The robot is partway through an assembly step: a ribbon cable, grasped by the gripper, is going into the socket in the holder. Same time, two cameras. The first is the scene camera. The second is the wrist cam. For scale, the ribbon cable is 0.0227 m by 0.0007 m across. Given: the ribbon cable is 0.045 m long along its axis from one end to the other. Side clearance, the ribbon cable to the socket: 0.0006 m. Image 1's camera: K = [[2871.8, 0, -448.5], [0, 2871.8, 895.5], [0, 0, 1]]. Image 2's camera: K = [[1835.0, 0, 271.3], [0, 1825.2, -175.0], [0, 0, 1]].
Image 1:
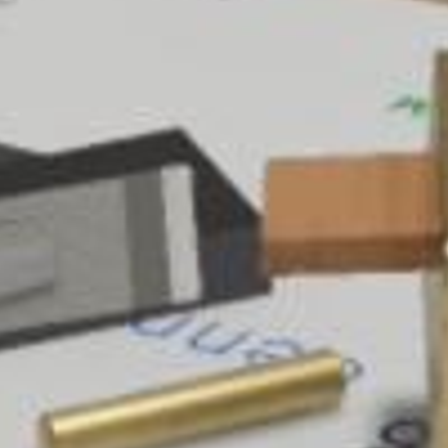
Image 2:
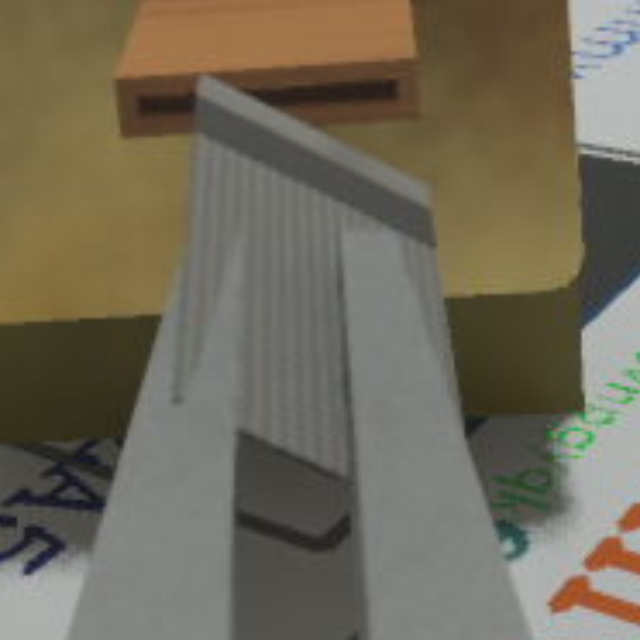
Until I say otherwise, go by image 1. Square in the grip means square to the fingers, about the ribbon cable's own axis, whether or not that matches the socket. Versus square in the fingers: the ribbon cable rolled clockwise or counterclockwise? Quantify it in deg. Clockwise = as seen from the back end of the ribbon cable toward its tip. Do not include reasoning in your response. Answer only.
clockwise, 29 degrees
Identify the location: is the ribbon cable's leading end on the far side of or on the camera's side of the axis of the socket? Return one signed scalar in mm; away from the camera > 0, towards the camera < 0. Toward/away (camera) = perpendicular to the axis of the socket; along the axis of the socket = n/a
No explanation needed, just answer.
-4.1
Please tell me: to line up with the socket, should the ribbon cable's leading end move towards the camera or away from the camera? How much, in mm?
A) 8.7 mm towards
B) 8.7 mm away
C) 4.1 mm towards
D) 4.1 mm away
D
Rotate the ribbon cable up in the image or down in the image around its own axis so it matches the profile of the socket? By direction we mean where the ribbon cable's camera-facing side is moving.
up
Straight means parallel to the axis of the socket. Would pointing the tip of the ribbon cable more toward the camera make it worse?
Yes
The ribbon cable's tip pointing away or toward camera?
toward
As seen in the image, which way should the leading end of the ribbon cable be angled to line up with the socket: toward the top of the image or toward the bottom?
bottom
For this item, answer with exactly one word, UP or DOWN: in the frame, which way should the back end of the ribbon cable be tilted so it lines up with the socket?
UP
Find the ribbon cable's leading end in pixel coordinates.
[194, 231]
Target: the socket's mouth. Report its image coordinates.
[262, 216]
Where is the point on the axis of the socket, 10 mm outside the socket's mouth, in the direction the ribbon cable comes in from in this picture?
[194, 219]
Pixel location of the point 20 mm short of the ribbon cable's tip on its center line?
[62, 254]
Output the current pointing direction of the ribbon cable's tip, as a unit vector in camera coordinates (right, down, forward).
[0.95, -0.11, -0.31]
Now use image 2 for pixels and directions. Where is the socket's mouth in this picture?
[267, 98]
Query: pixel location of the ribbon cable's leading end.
[313, 132]
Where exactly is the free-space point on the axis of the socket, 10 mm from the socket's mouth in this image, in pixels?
[262, 138]
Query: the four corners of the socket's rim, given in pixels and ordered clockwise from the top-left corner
[138, 97], [395, 80], [397, 99], [140, 116]
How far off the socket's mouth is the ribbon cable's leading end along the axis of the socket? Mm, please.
9.9 mm
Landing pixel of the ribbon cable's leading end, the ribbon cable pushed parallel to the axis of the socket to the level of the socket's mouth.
[315, 93]
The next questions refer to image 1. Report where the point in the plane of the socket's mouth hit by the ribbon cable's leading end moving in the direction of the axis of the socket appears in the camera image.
[261, 228]
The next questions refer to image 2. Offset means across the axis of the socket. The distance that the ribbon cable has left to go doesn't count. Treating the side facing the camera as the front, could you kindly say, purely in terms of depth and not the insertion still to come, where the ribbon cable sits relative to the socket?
In front of it
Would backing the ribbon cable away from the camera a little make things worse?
No
